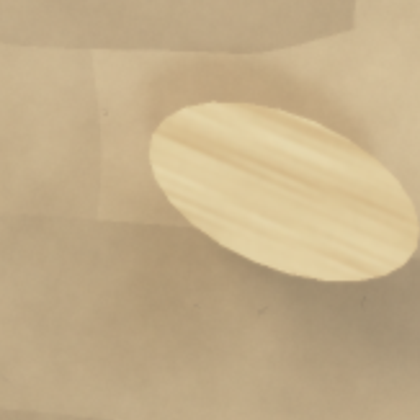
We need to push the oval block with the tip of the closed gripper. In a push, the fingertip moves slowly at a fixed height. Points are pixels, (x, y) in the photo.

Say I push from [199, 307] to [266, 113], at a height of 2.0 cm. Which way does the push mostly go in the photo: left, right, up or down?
up

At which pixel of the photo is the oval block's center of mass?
[281, 191]

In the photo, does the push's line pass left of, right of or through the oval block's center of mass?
Left of it

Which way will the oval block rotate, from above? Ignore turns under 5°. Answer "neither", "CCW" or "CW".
CW
